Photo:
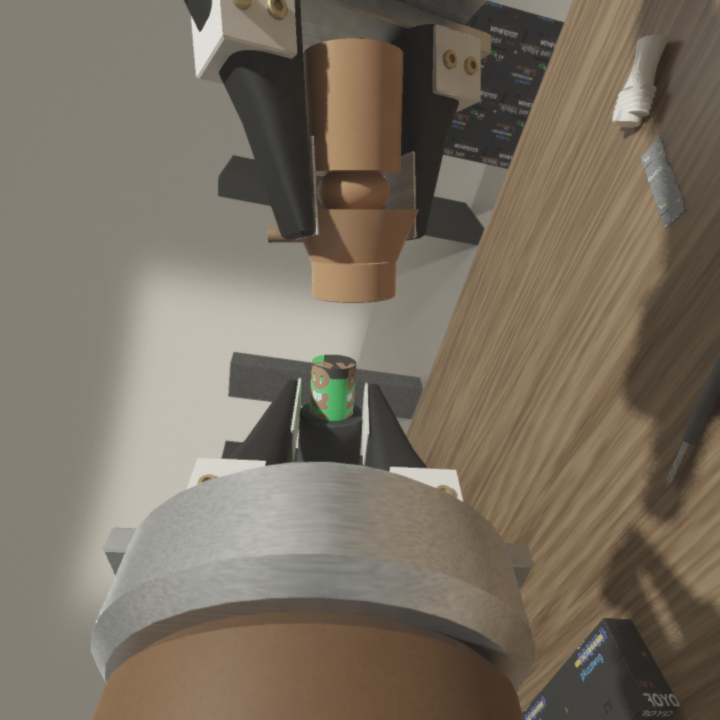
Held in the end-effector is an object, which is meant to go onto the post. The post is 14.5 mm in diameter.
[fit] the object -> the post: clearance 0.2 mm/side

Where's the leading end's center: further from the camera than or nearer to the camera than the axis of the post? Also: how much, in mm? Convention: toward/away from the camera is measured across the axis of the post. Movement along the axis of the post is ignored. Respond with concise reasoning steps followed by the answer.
Leading end at (354, 295), post at (334, 361)
Gap along the axis ≈ 23.2 mm
Pushed straight on, it lands at (349, 368)
Its miss has a component of 6.4 px nearer to the camera
Scale that way ≈ 1.04 px/mm
Offset = 6.4 / 1.04 = 6.2 mm
So: 6.2 mm nearer
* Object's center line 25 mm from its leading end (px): (353, 206)
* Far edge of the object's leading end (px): (354, 288)
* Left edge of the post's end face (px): (312, 359)
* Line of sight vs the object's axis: 80 deg
